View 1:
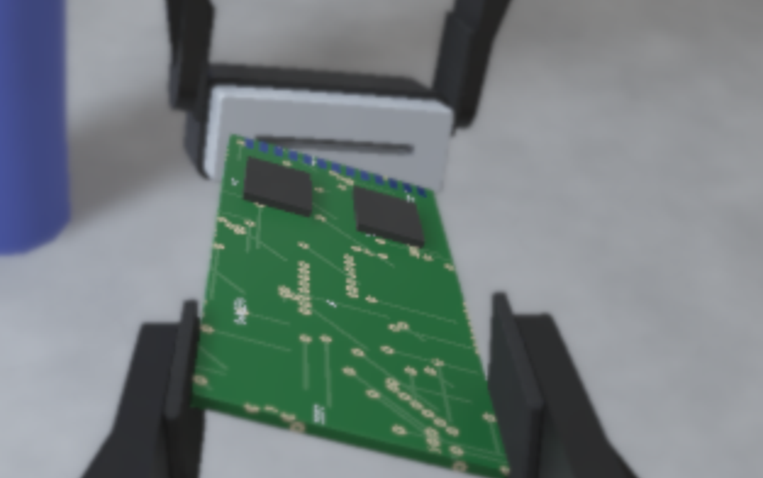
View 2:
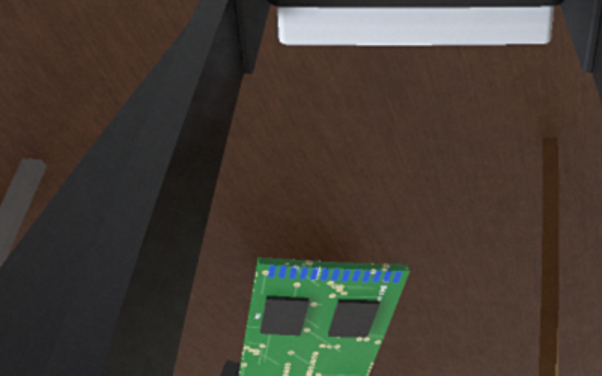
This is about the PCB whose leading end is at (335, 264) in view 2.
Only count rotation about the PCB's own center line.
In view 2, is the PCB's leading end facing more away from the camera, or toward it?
toward
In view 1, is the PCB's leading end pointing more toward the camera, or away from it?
away
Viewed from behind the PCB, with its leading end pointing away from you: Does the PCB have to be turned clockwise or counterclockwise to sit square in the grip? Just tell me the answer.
counterclockwise
